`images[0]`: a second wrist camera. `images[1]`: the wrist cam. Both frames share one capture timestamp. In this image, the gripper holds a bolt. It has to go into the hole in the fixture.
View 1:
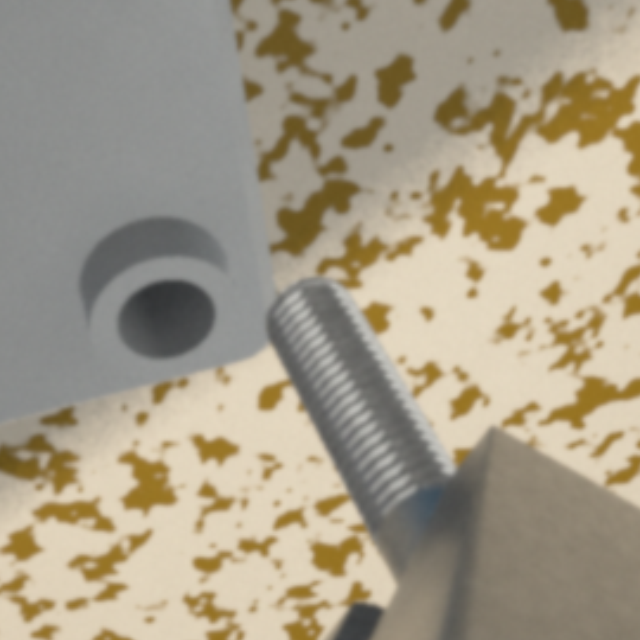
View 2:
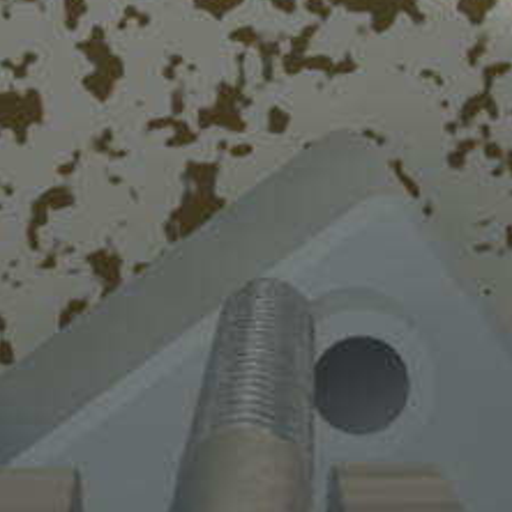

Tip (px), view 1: (308, 314)
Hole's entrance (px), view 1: (166, 320)
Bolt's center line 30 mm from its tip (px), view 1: (409, 494)
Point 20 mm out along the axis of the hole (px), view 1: (204, 444)
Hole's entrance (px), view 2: (360, 385)
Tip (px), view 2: (267, 323)
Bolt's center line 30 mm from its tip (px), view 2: (247, 463)
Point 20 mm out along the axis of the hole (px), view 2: (389, 476)
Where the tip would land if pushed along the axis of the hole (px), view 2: (263, 297)
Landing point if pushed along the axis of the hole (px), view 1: (289, 268)

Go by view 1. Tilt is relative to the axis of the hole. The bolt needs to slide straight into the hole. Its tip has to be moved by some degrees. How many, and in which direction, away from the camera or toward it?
4 degrees, toward the camera.

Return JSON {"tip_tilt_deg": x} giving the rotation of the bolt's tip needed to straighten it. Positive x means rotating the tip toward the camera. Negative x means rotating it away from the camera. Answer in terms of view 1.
{"tip_tilt_deg": 4}

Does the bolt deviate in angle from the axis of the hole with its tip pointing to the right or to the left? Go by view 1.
Left

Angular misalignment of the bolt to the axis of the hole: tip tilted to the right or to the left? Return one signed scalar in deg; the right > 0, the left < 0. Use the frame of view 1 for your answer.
-4

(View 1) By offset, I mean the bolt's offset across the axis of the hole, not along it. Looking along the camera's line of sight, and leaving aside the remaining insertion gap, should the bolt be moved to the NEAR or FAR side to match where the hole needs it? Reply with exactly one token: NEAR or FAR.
FAR
